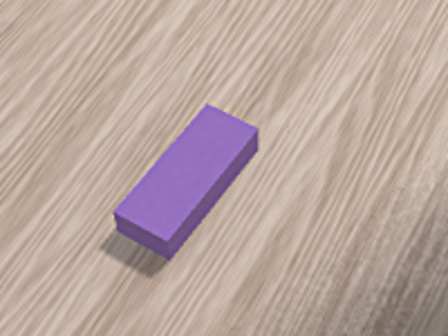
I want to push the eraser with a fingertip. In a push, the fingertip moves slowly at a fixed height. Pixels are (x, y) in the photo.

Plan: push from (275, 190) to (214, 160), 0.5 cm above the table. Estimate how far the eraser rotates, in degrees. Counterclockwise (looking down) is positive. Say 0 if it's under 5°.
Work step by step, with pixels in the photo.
In the photo, it goes mostly left.
The center of mass is at (189, 179).
The push's line passes above the center of mass.
Pushing left, above the center of mass, turns it counterclockwise.
Answer: 25
